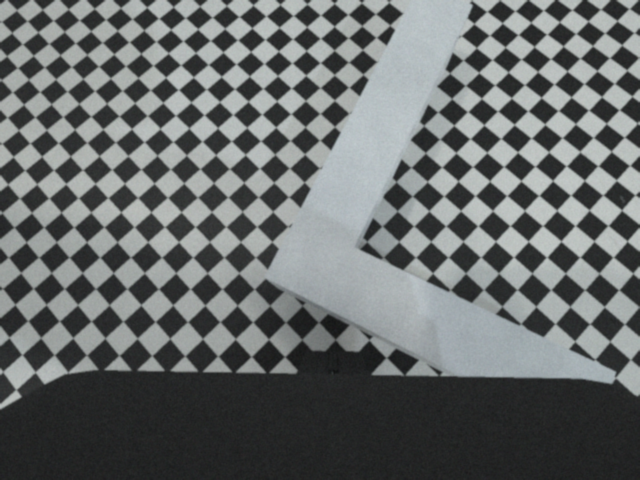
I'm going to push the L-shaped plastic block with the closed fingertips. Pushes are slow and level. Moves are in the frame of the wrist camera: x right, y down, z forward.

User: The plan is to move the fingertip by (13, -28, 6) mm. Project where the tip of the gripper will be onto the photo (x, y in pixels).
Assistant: (366, 287)

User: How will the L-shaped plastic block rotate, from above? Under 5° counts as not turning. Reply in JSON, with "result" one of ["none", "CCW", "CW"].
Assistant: {"result": "none"}

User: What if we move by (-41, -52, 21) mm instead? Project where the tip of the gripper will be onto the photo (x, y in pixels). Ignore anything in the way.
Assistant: (231, 225)

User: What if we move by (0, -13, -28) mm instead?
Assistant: (336, 354)

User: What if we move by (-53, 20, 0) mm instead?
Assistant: (185, 423)

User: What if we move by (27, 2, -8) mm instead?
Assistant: (413, 380)
